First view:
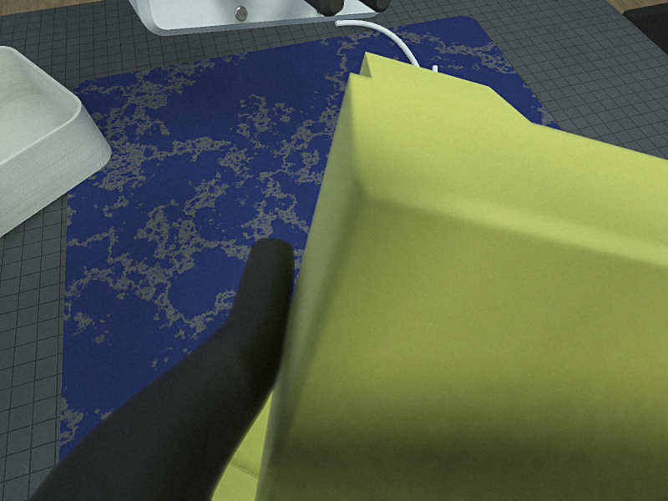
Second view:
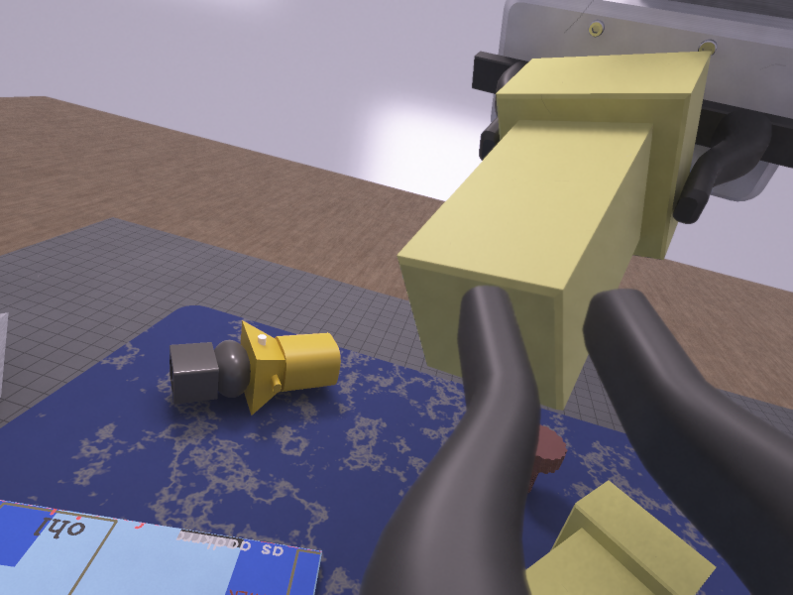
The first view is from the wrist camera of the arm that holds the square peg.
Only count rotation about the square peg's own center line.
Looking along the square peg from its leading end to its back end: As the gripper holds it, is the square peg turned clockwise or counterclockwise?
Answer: Counterclockwise
